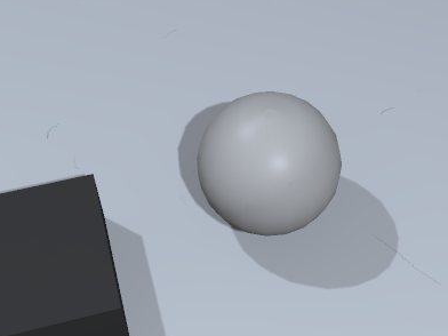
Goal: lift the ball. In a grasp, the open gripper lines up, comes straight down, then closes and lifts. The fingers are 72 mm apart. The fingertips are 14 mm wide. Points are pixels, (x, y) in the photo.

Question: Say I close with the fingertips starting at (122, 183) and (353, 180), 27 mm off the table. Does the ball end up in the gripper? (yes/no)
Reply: yes
